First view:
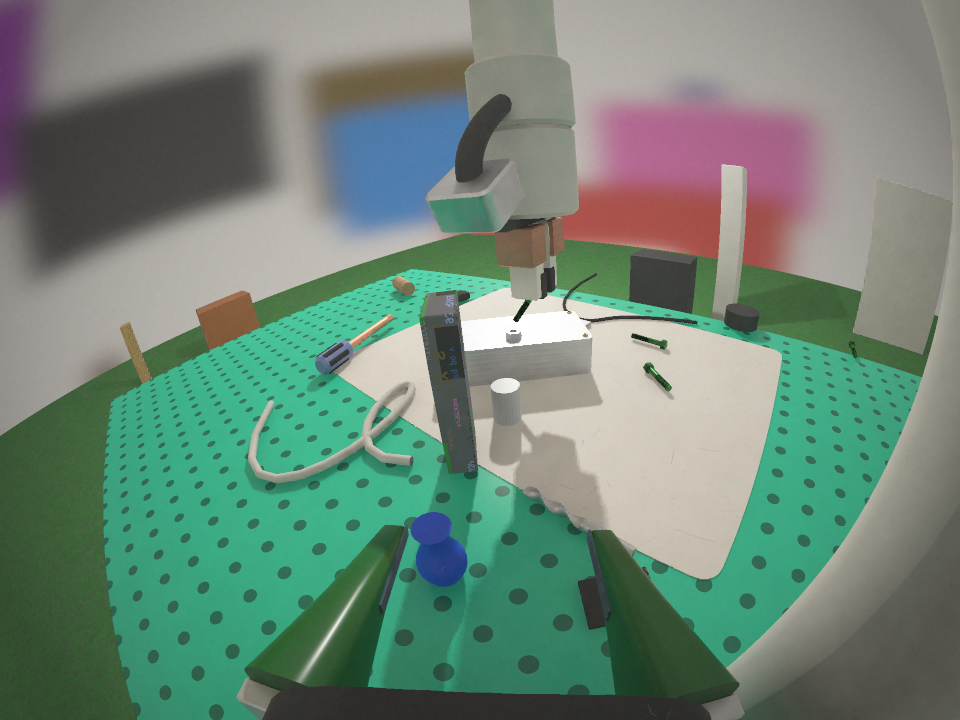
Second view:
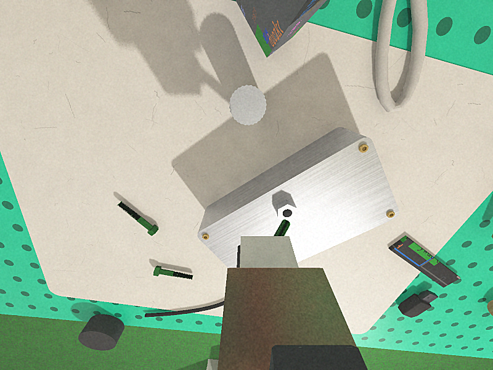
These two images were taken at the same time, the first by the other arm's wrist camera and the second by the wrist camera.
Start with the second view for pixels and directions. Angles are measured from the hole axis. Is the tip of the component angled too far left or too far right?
Too far right

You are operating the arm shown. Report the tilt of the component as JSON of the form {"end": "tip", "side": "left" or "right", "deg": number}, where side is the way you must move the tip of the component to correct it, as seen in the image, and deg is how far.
{"end": "tip", "side": "left", "deg": 34}

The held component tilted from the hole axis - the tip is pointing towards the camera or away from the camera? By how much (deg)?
Towards, 3°

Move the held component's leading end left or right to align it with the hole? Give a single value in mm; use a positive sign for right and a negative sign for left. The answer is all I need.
+2.2

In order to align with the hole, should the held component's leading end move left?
No
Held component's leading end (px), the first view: (515, 320)
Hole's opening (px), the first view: (513, 331)
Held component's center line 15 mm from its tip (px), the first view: (525, 305)
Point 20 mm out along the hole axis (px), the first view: (511, 307)
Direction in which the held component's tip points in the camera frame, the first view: [-0.47, 0.74, 0.47]
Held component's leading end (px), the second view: (286, 222)
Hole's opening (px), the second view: (287, 213)
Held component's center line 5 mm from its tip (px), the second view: (282, 228)
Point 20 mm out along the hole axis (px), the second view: (294, 235)
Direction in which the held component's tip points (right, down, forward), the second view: [0.51, -0.57, 0.64]
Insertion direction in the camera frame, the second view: [0.00, -0.45, 0.89]
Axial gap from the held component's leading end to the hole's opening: 9.0 mm
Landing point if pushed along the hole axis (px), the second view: (283, 213)
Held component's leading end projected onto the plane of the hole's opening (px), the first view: (516, 331)

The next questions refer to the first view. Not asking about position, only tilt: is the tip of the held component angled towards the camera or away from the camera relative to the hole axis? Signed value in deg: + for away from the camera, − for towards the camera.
+3

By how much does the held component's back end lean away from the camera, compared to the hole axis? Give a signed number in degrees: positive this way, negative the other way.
-3
